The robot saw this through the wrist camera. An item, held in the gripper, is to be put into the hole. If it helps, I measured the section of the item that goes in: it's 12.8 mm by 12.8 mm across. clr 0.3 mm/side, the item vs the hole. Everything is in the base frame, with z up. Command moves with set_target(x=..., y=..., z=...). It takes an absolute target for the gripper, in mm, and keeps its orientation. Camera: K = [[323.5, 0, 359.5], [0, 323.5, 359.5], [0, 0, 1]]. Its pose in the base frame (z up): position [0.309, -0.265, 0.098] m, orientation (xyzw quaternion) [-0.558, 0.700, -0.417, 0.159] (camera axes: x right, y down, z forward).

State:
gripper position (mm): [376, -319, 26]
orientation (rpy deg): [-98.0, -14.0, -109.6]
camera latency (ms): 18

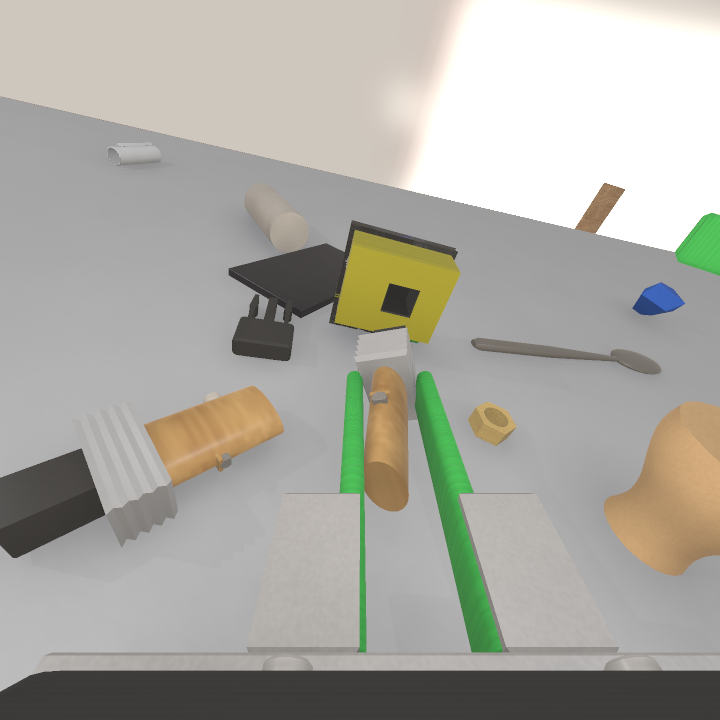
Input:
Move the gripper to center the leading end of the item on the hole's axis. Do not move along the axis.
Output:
set_target(x=375, y=-322, z=32)
